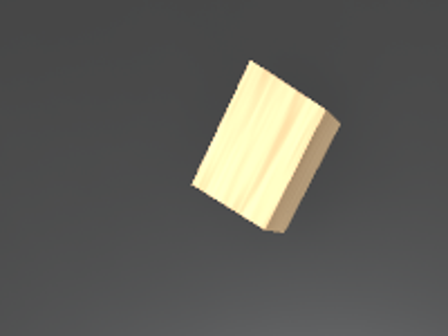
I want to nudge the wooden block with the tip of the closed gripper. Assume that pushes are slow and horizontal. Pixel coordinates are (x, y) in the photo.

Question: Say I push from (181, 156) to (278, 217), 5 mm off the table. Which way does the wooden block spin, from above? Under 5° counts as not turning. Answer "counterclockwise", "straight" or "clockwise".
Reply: counterclockwise
